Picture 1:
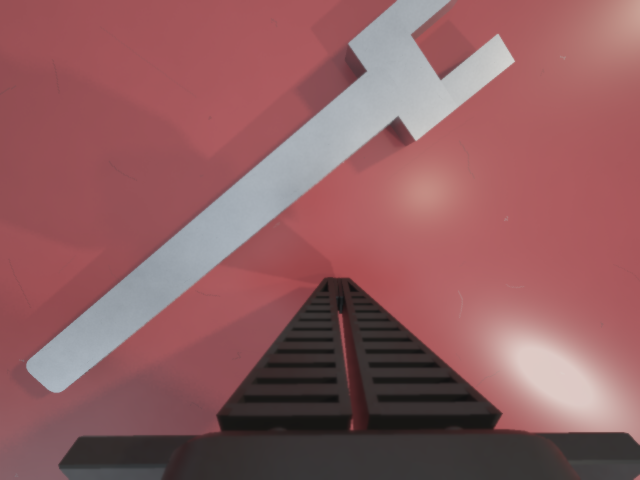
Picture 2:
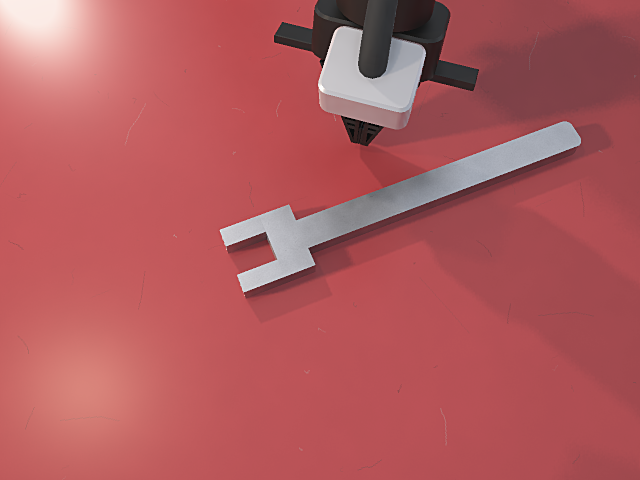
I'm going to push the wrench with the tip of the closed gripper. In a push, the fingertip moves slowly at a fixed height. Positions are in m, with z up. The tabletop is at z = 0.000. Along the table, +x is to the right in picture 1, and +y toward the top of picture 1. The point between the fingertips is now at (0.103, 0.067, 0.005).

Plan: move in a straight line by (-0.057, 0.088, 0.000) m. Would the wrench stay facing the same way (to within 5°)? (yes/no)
no

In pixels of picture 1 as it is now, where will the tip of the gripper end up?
(201, 81)

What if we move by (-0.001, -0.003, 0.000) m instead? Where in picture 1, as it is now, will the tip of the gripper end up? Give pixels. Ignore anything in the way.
(334, 290)

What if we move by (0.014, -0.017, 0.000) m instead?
(364, 319)
